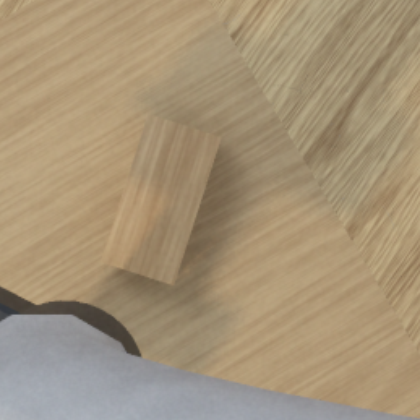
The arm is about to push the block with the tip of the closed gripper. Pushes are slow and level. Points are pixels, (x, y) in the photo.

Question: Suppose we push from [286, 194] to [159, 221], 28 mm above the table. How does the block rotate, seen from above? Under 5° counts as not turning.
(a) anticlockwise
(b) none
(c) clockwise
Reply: c
